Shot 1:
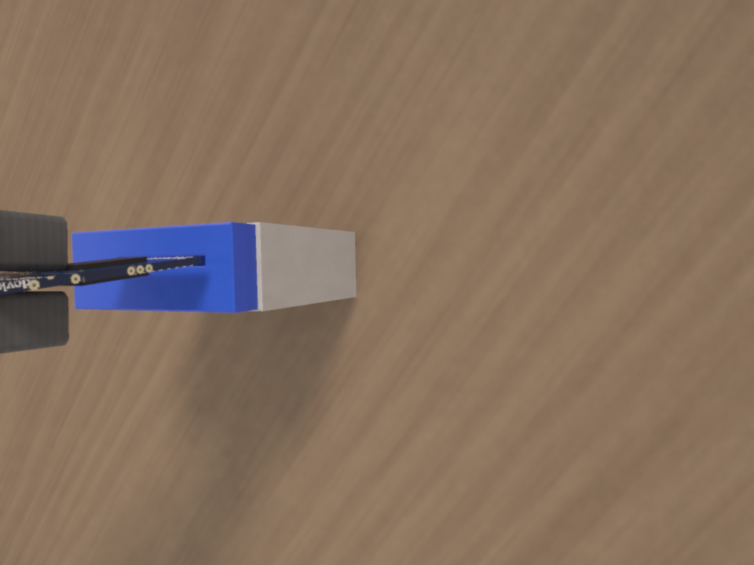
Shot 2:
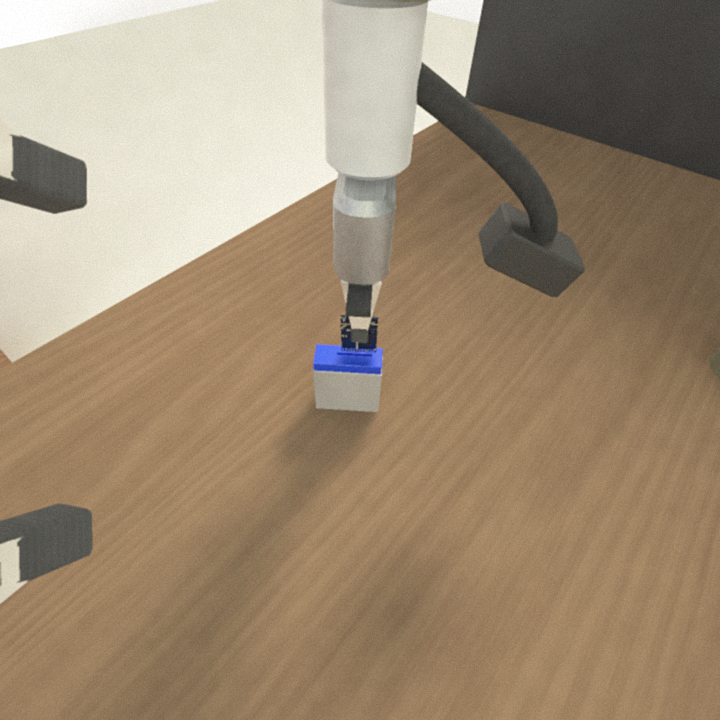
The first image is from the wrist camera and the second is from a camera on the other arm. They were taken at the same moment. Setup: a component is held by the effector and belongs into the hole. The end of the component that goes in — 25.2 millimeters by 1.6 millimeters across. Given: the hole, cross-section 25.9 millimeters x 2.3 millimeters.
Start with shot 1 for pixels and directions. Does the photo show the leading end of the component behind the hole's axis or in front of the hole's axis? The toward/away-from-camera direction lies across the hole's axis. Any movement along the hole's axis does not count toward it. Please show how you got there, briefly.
Shot 1: tip at (157, 261), hole at (159, 261)
Shot 2: tip at (358, 351), hole at (354, 354)
Let g be the gap along the axis, d the offset away from shot 1's camera, and s the offset downward in shot 1
s ≈ -0.1 mm
In shot 1 it looks 0.4 mm out along the axis: 0.73 g + 0.68 d = 0.4
In shot 2 it looks 3.2 mm across the axis (right is positive): -1.0 d - 0.06 s = 3.2
Solving: g = 3.5 mm, d = -3.2 mm
So: in front
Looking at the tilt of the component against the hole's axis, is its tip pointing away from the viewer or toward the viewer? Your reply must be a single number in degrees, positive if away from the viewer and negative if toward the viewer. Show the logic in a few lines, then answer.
If it were straight, the component would be seen about 47° from end-on
It's seen about 48° from end-on
Its back end leans 48 - 47 = 1° away from the viewer, so its tip points toward the viewer
So: -1
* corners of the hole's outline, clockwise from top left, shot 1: (118, 258), (203, 255), (204, 265), (118, 267)
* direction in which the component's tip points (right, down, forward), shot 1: [0.41, -0.14, 0.90]
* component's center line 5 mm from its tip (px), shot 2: (359, 347)
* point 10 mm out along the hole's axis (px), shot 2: (354, 345)
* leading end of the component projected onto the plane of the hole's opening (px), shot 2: (358, 354)
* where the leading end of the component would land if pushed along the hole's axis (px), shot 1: (169, 261)
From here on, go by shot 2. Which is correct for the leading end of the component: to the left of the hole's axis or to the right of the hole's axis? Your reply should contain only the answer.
right
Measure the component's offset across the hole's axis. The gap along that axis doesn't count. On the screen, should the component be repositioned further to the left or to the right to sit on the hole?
It should be repositioned further to the left.
